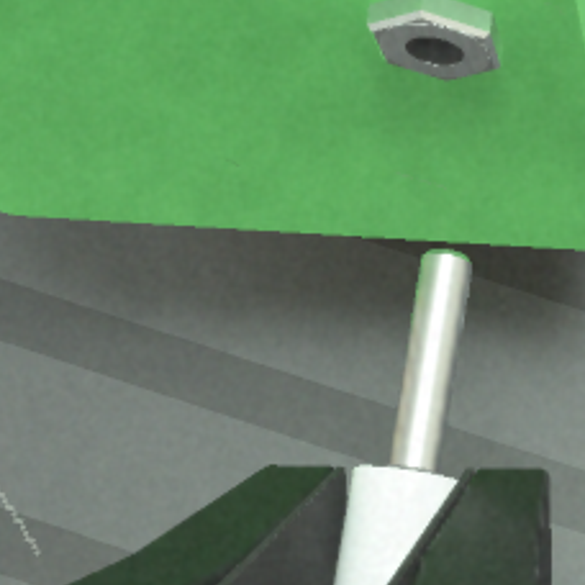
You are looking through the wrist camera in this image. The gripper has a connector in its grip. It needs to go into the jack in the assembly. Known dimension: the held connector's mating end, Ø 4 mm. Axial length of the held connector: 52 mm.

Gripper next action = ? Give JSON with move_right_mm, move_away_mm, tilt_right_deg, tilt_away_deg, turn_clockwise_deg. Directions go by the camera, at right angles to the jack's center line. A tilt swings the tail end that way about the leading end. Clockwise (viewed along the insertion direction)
{"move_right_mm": -2.7, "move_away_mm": -5.9, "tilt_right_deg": 3, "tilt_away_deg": -5, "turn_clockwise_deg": 0}
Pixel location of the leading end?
(448, 254)
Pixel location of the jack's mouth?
(434, 51)
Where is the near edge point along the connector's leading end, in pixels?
(449, 249)
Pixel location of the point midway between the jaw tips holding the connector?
(409, 540)
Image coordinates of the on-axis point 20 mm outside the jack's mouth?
(406, 297)
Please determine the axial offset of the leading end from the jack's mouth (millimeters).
14 mm
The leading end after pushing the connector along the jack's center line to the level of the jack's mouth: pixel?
(466, 90)
